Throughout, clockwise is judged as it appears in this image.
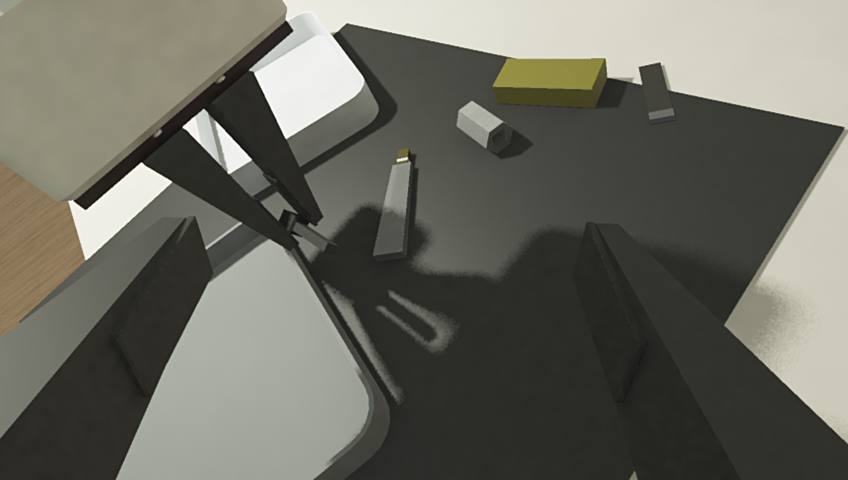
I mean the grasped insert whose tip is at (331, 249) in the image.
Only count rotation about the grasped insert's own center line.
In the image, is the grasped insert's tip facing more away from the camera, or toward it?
Toward

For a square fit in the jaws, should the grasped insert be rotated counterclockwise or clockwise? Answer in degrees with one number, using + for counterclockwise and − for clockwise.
-24
